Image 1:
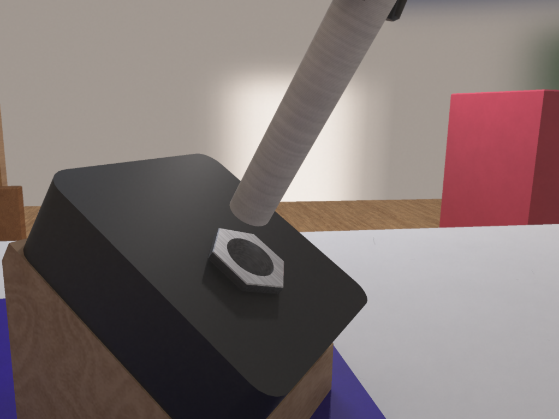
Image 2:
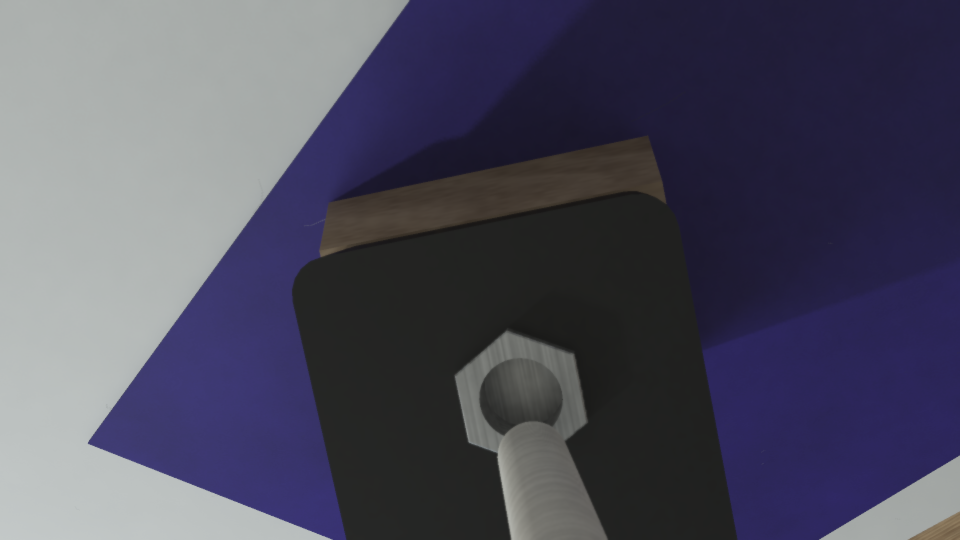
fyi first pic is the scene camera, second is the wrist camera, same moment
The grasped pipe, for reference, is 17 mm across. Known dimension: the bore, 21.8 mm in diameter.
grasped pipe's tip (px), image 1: (249, 211)
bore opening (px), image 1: (250, 256)
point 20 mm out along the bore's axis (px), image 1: (276, 219)
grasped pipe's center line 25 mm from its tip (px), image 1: (276, 161)
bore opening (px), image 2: (520, 399)
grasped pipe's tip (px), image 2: (532, 455)
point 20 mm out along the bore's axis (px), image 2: (514, 420)
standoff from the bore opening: 16.3 mm
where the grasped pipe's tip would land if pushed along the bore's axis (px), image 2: (536, 436)
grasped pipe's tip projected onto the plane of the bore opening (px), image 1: (230, 241)
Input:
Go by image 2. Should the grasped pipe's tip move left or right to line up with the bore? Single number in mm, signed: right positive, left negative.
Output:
-6.0
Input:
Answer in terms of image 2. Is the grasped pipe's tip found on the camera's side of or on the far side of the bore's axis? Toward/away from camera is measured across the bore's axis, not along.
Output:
far side
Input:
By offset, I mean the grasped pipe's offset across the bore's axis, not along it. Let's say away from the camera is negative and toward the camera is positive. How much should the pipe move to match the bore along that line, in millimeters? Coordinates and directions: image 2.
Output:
+8.6 mm
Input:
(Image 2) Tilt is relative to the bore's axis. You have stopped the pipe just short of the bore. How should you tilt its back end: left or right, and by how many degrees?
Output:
Left, 8°
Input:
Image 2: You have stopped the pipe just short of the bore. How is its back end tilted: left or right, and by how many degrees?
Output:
Right, 8°
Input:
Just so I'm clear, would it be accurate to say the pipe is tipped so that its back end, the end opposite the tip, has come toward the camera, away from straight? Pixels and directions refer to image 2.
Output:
Yes
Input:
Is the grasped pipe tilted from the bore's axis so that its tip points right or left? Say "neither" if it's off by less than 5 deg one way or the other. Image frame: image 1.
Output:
neither
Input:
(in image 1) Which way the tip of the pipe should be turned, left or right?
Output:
It should be turned to the left.
